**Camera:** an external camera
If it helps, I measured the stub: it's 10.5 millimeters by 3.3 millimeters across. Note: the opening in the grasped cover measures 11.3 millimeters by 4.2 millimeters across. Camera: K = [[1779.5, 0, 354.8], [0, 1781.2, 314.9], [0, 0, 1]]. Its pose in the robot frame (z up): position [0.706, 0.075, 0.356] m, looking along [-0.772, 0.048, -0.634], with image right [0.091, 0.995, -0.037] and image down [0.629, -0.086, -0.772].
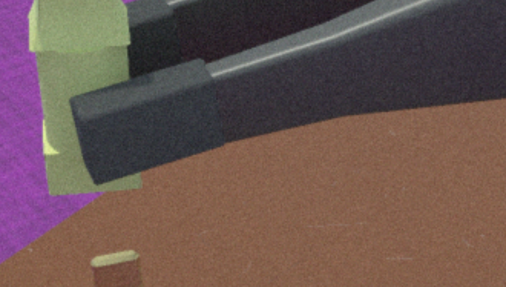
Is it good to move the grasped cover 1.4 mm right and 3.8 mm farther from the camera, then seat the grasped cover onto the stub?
No. That move goes the wrong way. Swing the grasped cover's rear end 2° left and 4° farther from the camera, pivoting on its lower end. Roll it 7° counterclockwise, as seen from its rear end. Move the grasped cover 1.4 mm right and 3.8 mm closer to the camera. Then push it straight on.
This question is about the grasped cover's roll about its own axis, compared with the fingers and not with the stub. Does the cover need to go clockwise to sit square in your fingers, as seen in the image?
No
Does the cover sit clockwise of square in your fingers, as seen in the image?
Yes
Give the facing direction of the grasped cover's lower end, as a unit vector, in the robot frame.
[-0.06, -0.04, -1.00]
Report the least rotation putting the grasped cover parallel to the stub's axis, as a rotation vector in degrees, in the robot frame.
[3, -4, 0]
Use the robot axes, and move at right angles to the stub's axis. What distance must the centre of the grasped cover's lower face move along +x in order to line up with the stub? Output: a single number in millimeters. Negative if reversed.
3.6
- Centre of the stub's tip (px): [114, 255]
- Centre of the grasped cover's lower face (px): [94, 175]
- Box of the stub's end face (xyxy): [94, 250, 134, 260]
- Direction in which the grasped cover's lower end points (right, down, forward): [-0.01, 0.73, 0.68]
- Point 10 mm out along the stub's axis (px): [108, 217]
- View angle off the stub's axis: 53°
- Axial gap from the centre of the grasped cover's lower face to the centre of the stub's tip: 18.6 mm
